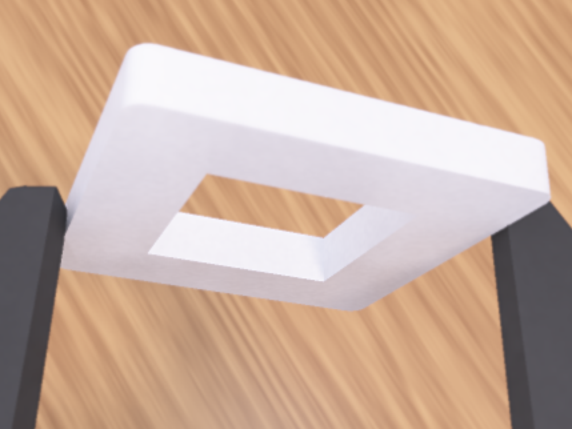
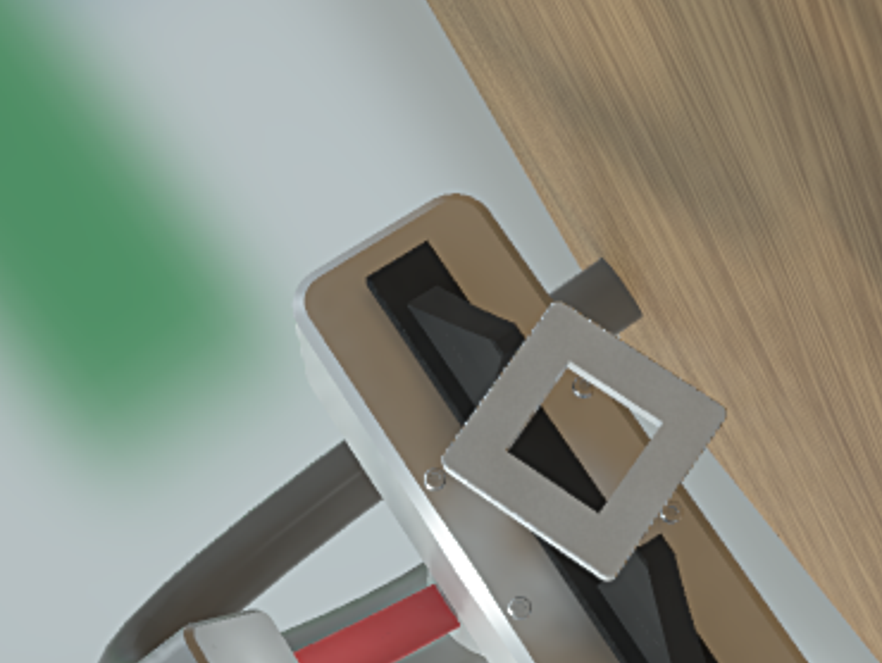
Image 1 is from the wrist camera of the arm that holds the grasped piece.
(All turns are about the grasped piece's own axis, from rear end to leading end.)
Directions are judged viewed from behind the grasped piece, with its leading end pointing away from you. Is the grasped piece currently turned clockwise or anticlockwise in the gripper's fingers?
clockwise
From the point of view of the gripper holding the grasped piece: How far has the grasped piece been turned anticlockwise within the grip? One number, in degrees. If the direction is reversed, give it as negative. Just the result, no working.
-22
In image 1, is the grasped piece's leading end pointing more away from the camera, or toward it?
away
